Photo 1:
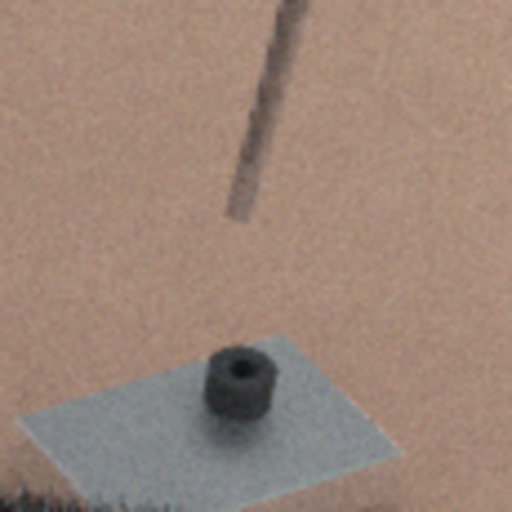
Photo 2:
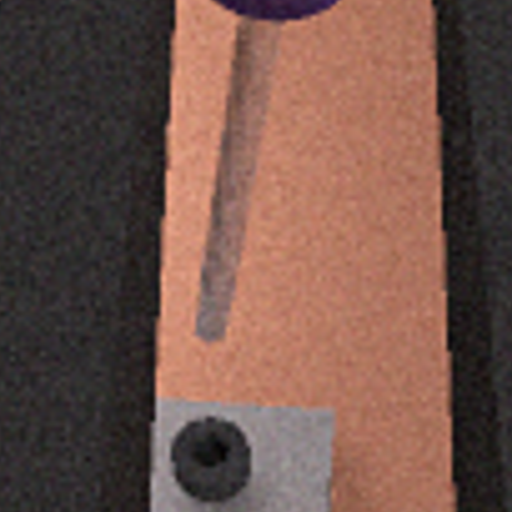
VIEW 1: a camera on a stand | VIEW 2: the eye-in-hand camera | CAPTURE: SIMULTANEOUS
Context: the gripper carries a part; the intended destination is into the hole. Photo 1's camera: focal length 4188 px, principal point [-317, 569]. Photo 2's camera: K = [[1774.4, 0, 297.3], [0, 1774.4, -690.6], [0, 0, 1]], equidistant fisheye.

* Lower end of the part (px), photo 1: [238, 216]
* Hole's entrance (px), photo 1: [243, 367]
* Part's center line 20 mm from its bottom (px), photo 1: [269, 99]
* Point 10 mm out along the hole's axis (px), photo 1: [252, 314]
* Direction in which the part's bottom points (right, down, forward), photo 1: [-0.14, 0.78, 0.61]
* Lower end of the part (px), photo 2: [209, 330]
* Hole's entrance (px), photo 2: [210, 451]
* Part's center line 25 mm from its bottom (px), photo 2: [225, 233]
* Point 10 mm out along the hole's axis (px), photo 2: [207, 422]
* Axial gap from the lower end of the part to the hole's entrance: 23.0 mm
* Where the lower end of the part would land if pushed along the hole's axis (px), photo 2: [216, 403]
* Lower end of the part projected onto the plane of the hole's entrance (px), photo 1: [216, 339]
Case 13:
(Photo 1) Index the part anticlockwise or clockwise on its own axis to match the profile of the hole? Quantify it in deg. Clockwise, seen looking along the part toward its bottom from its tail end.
Unclear from this view: somewhere between 12 deg clockwise and 26 deg anticlockwise. I'd look again from closer, or from another side.
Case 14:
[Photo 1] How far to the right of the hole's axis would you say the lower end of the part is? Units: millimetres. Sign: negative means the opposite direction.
-4.6
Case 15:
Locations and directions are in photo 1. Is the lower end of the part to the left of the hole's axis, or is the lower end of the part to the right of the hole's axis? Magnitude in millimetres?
4.6 mm left
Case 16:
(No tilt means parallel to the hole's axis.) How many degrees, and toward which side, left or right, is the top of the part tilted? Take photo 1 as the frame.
4 degrees, right
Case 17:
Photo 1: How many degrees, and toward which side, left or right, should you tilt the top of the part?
4 degrees, left
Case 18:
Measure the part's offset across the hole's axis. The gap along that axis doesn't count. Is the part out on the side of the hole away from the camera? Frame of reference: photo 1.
Yes
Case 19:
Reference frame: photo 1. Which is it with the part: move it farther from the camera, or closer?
Move it closer to the camera, 5.6 mm.
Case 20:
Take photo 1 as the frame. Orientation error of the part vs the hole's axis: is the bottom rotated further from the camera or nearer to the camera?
Nearer
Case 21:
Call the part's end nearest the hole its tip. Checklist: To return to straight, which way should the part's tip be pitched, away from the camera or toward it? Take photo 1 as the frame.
The tip should be pitched 5° away from the camera.
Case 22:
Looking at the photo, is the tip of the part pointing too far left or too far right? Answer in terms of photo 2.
It's pointing too far left.
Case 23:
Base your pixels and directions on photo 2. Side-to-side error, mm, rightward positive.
1.4 mm
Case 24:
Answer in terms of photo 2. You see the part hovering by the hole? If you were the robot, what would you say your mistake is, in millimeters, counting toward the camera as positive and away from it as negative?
-7.2 mm
